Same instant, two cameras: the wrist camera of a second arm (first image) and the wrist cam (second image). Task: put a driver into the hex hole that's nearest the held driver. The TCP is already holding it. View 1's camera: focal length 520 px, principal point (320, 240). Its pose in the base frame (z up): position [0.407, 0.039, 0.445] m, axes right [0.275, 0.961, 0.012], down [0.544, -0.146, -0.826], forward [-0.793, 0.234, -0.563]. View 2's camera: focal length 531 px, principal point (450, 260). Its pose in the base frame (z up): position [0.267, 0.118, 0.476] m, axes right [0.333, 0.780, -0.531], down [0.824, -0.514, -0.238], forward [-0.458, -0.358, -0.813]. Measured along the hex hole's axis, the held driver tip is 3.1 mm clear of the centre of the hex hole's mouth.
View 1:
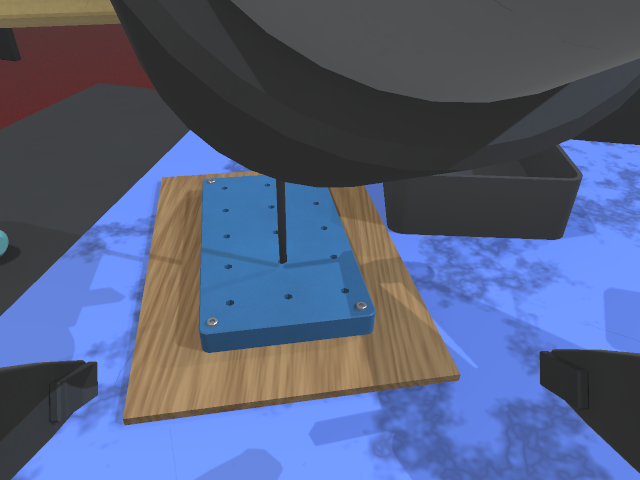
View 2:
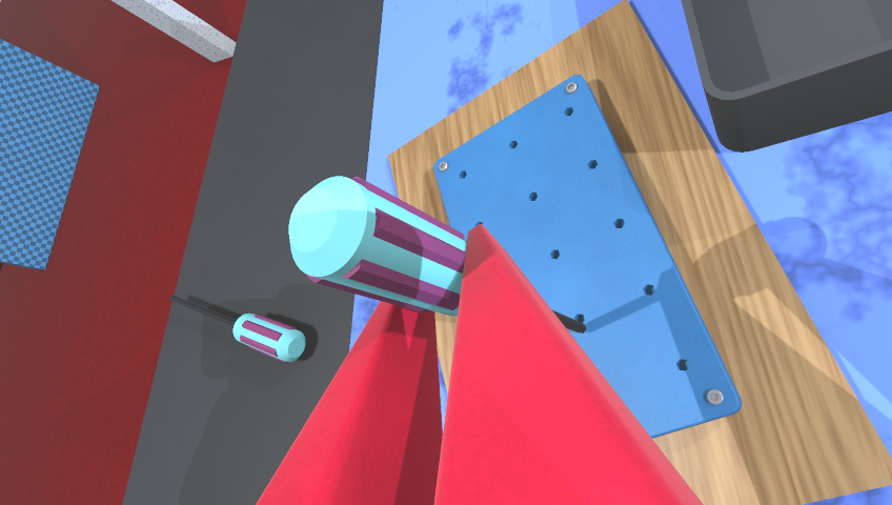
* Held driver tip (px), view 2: (581, 328)
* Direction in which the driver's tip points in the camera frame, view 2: [0.53, 0.24, 0.81]
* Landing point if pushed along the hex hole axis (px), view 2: (584, 329)
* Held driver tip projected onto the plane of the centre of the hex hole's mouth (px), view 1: (283, 266)
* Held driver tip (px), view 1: (283, 261)
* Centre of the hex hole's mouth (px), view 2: (579, 318)
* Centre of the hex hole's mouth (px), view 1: (281, 261)
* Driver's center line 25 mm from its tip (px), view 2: (553, 317)
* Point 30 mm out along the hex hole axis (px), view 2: (545, 303)
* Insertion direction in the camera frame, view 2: [0.53, 0.24, 0.81]
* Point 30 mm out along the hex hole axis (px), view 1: (279, 206)
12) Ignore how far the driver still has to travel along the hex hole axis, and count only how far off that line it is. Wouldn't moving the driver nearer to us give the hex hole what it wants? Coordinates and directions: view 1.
No
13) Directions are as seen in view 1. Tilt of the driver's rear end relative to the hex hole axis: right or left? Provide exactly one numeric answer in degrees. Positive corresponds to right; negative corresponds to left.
0
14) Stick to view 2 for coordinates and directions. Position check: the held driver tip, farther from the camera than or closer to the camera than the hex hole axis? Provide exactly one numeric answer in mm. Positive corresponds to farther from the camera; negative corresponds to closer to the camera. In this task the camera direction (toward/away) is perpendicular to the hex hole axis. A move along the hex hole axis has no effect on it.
-3.1
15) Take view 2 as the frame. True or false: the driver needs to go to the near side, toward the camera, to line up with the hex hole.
False
